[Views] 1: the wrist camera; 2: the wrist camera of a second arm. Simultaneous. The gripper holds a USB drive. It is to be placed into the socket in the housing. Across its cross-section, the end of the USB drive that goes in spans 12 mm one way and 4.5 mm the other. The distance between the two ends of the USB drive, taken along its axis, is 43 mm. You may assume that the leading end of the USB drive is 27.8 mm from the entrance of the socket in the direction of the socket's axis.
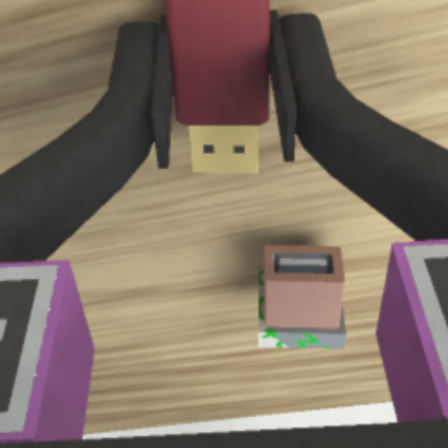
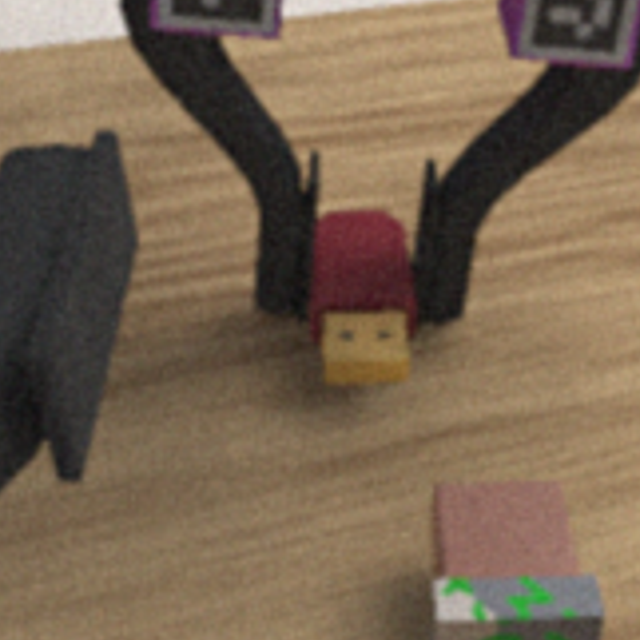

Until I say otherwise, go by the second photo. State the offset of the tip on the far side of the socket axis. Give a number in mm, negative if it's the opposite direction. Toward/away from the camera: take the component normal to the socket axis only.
-1.2

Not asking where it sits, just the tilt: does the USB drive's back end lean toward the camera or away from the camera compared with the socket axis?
Away

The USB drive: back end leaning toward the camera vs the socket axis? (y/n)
No

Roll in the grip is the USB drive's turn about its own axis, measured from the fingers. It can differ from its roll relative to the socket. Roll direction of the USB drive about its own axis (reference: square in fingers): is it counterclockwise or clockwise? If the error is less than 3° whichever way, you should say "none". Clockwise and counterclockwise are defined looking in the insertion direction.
Clockwise

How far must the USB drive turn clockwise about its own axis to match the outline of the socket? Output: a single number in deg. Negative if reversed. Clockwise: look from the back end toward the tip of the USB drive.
0

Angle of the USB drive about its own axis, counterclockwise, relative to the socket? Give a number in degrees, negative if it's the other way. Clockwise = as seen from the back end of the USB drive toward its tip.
0

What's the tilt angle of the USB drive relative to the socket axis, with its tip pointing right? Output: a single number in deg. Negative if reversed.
1

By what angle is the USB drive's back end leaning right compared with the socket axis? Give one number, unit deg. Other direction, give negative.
-1

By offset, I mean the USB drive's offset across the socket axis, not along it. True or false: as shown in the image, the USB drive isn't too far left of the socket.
False
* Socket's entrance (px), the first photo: (303, 263)
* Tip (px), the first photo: (225, 165)
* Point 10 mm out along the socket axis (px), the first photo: (305, 232)
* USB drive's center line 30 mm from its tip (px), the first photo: (219, 20)
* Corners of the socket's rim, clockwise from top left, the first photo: (273, 252), (332, 253), (334, 273), (273, 272)
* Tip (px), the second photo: (367, 371)
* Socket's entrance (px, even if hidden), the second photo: (495, 507)
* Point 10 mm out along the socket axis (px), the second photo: (486, 452)
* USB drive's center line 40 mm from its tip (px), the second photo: (356, 233)
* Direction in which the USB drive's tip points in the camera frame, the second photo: [0.09, 0.47, -0.88]
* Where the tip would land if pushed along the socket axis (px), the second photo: (376, 514)
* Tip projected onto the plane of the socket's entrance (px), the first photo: (230, 259)

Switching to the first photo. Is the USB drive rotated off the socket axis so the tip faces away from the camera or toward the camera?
Toward
